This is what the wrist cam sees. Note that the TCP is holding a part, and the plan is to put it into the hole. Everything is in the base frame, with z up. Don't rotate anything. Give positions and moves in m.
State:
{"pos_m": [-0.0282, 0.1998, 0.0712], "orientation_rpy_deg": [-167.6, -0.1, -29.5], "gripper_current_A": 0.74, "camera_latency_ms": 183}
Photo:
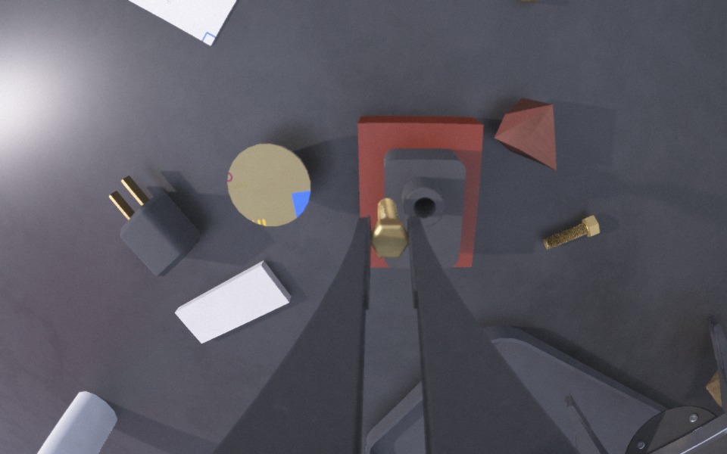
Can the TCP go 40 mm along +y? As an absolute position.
[-0.0282, 0.2398, 0.0712]
